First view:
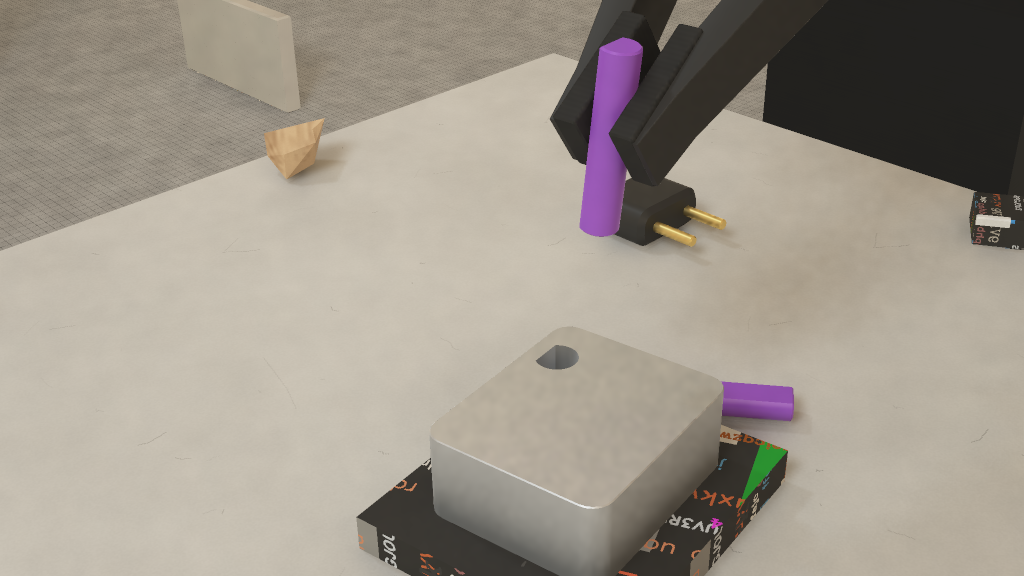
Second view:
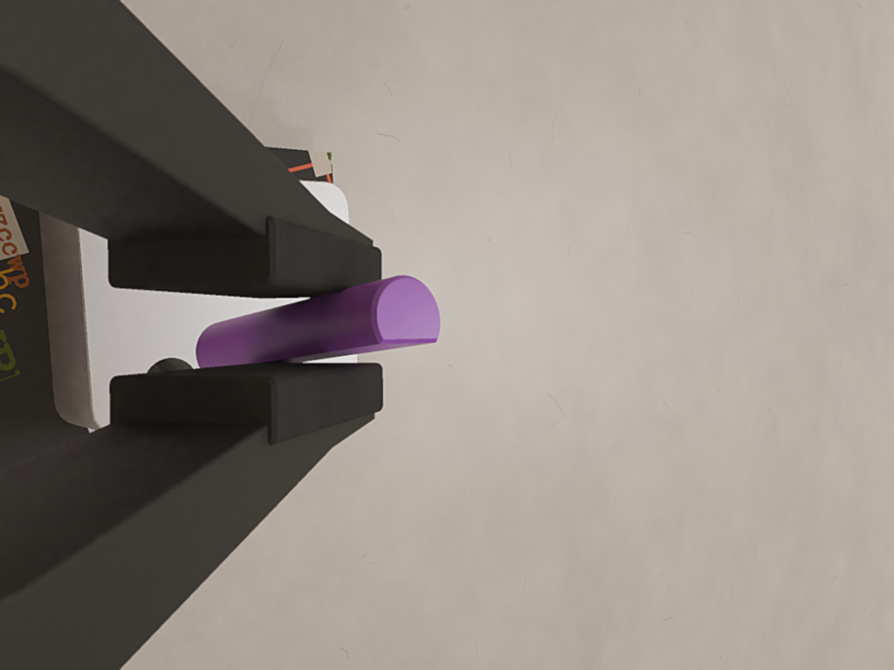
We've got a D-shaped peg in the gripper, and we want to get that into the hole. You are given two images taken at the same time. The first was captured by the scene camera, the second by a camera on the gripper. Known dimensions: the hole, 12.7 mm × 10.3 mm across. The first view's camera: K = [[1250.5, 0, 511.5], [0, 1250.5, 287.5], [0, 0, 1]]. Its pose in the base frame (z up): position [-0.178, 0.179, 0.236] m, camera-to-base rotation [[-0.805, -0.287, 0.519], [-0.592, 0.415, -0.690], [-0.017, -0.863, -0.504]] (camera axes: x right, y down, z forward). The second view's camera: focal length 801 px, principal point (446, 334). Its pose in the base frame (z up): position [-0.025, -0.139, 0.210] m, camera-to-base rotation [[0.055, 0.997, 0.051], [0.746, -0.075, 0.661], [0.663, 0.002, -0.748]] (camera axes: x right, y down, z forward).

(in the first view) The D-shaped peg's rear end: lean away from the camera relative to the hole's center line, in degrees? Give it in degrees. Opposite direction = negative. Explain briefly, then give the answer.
If it were straight, the D-shaped peg would be seen about 62° from end-on
It's seen about 60° from end-on
Its rear end leans 62 - 60 = 2° toward the camera, so its tip points away from the camera
=> -2
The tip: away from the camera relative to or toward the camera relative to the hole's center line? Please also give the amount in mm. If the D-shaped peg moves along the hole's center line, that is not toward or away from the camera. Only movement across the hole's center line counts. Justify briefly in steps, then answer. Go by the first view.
The first view: tip at (598, 227), hole at (556, 357)
The second view: tip at (224, 353), hole at (171, 386)
Let g be the gap along the axis, d the offset away from the first view's camera, and s the offset to the right in the first view
s ≈ 11.2 mm
In the first view it looks 35.2 mm out along the axis: 0.83 g + 0.55 d - 0.01 s = 35.2
In the second view it looks 8.0 mm out along the axis: 0.39 g - 0.63 d - 0.67 s = 8.0
Solving: g = 41.7 mm, d = 1.2 mm
=> 1.2 mm away
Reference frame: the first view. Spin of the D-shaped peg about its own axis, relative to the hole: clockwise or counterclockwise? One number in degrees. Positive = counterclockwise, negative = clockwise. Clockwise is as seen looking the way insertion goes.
-4
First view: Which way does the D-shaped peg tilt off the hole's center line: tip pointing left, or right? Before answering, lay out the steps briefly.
Tip at (598, 227)
50 mm back along its center line: (619, 54)
If it were straight, that would be at (601, 50)
The difference has a component of 17.7 px right
At about 4.01 px/mm, that's 17.7 / 4.01 = 4.4 mm
Its rear end leans asin(4.4 / 50) = 5° that way, so its tip points left
=> left
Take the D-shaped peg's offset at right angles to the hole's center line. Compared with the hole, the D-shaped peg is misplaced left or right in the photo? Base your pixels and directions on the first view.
Right
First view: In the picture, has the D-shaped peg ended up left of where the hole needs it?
No
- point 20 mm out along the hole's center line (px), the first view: (556, 297)
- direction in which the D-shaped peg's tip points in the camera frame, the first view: [-0.07, 0.83, 0.55]
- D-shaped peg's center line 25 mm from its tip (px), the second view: (297, 339)
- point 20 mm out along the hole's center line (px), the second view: (211, 391)
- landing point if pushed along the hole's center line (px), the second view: (136, 349)
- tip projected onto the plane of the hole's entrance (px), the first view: (595, 355)
